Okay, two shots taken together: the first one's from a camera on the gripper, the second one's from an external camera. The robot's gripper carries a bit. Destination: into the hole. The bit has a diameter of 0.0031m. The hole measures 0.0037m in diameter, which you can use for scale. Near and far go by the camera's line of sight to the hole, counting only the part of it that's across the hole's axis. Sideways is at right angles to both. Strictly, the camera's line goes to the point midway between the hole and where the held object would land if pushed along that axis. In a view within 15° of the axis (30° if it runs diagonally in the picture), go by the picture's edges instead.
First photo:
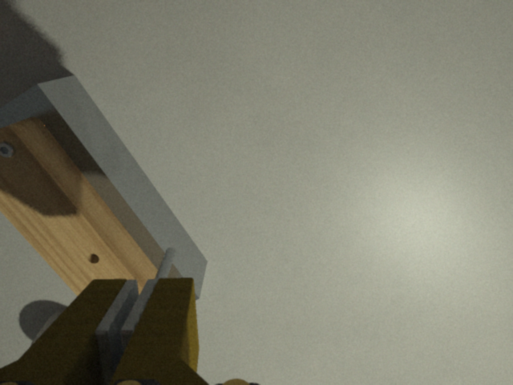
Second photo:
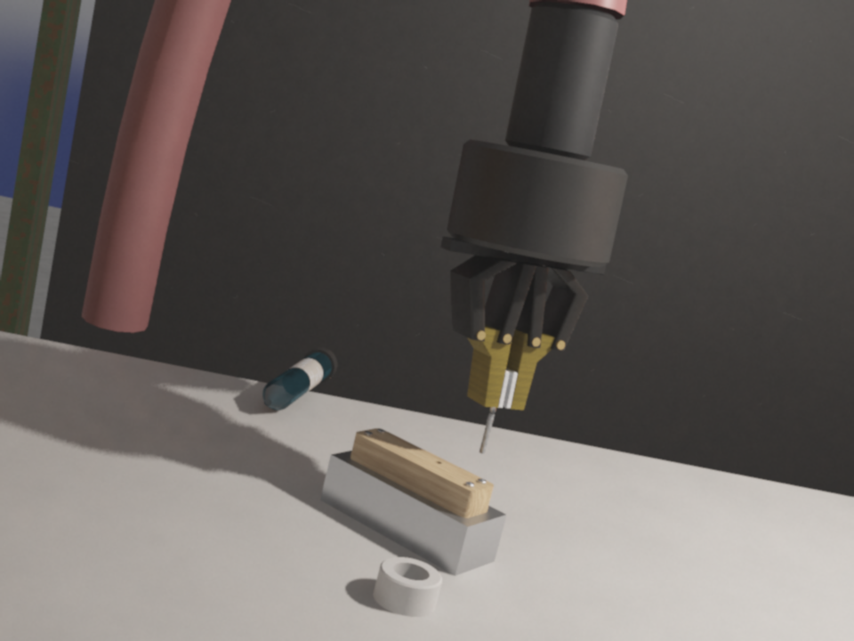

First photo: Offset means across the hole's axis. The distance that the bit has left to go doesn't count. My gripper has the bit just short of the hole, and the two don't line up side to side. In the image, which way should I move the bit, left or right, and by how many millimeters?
Left, 20 mm
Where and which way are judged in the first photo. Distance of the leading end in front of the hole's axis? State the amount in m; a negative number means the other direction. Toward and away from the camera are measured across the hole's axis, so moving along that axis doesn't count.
0.019
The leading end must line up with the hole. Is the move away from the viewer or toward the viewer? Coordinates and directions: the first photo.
away
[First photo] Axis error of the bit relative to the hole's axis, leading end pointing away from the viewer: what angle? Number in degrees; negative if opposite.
0
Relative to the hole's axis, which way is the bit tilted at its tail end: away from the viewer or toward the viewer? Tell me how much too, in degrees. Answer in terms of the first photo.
0 degrees
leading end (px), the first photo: (171, 251)
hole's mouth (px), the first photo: (93, 258)
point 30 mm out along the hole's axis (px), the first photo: (46, 323)
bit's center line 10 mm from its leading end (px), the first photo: (164, 269)
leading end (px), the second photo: (481, 453)
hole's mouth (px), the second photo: (438, 462)
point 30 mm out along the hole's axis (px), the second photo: (451, 407)
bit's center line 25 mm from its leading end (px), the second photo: (493, 408)
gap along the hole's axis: 0.005 m
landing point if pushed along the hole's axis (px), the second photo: (479, 461)
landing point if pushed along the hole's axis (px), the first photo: (174, 243)
